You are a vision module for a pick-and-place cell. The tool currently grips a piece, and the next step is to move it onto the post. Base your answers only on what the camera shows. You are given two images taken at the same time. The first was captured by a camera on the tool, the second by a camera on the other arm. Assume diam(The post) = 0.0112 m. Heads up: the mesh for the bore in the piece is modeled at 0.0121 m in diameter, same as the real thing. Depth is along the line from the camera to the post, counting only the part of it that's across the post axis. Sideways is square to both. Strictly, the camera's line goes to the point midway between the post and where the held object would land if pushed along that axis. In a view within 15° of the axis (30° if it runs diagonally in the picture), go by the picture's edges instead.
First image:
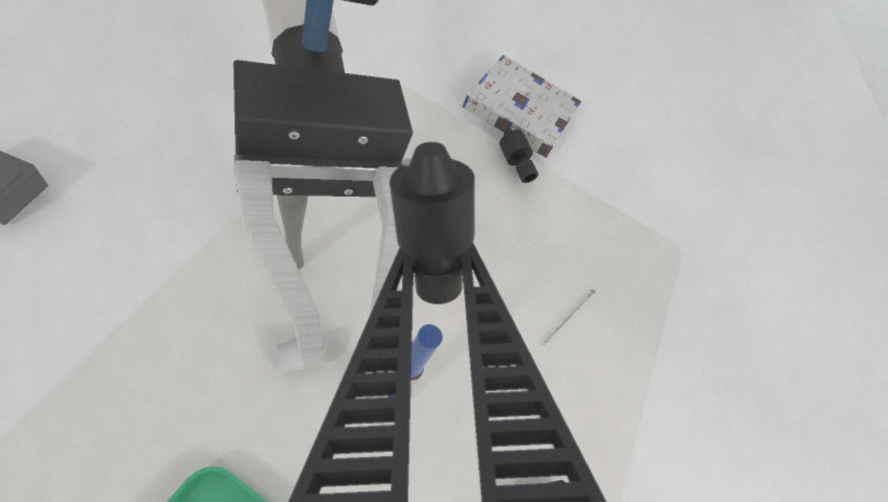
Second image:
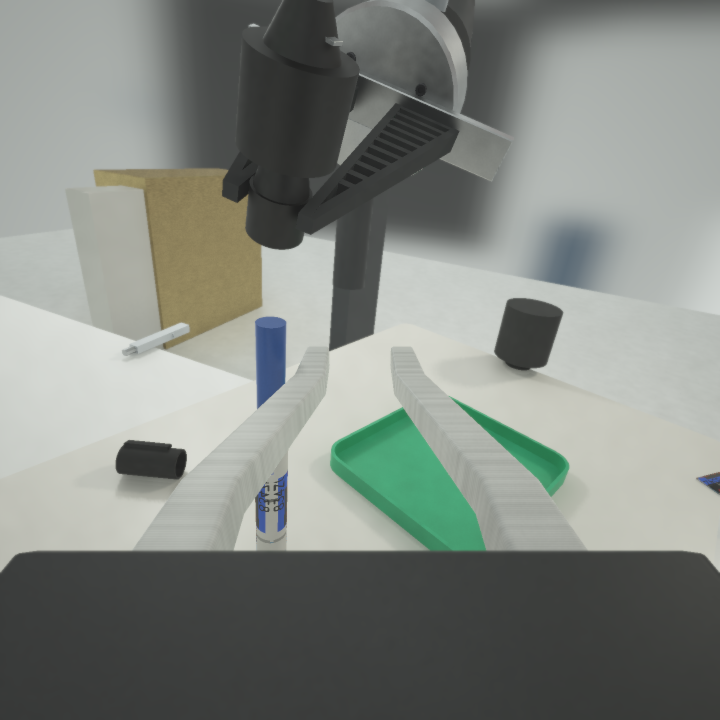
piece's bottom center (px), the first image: (438, 287)
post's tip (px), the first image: (430, 336)
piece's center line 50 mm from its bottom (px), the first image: (431, 175)
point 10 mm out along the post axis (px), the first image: (435, 327)
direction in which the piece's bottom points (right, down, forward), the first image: [0.04, 0.75, 0.66]
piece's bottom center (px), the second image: (274, 232)
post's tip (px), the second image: (270, 322)
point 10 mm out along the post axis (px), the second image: (270, 295)
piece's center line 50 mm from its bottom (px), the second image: (303, 45)
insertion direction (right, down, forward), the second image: [-0.09, 0.89, 0.45]
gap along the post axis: 33.3 mm
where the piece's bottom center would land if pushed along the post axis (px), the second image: (274, 331)
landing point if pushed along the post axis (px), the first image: (420, 320)

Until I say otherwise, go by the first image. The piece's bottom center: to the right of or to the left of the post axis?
left

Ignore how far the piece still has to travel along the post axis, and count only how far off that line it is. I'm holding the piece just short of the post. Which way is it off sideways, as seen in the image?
Left.

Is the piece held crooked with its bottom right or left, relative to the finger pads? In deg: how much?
0°

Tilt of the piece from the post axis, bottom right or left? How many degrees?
right, 22°

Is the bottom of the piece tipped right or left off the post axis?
right

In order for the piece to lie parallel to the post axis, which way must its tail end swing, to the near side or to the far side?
near side

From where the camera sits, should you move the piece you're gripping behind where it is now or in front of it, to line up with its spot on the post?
In front

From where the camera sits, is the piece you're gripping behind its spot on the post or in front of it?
Behind
